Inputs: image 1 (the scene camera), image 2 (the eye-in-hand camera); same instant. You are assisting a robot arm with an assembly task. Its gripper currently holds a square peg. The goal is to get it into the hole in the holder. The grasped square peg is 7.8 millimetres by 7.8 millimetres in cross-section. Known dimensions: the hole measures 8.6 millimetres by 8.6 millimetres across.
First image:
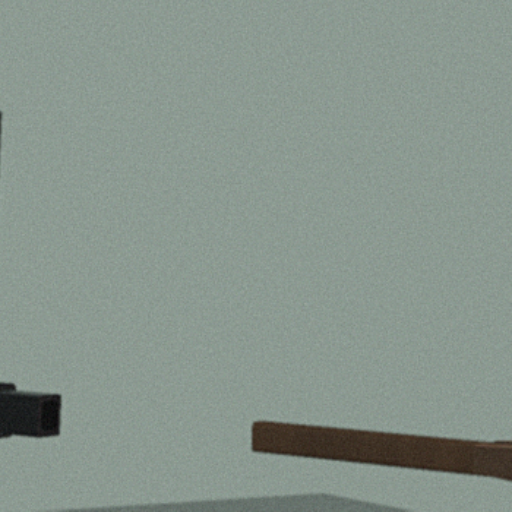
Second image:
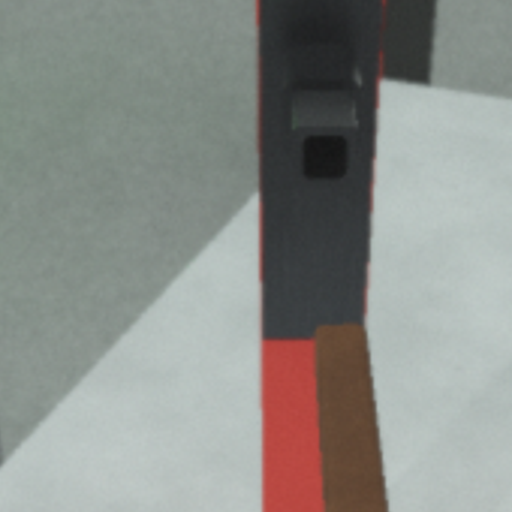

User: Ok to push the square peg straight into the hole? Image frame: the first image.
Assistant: Yes. It's lined up and straight, so push it straight in.

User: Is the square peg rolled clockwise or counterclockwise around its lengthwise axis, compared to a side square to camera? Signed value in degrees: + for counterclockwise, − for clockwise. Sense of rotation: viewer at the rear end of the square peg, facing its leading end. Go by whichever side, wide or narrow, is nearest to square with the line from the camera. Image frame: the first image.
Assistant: 6.0

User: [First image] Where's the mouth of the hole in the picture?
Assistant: (49,415)

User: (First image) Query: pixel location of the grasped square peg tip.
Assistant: (257,436)

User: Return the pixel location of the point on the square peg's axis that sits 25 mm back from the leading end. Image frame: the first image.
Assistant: (347,445)

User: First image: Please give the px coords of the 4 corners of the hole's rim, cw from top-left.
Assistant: (41,401), (58,399), (57,430), (40,432)

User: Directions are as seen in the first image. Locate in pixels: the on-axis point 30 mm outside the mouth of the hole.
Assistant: (140,424)

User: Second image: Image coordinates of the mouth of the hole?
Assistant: (324,157)

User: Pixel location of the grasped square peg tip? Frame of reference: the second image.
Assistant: (340,347)

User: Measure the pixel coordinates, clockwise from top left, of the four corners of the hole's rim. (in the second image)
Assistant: (302,135), (348,135), (346,179), (301,179)

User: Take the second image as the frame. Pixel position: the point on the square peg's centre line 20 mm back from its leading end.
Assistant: (347,426)

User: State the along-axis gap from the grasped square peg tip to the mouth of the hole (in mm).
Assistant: 65.6

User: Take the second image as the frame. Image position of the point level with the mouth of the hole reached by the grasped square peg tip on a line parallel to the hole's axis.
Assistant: (325,157)

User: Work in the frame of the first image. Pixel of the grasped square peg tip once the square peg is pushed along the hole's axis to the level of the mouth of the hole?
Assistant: (49,415)
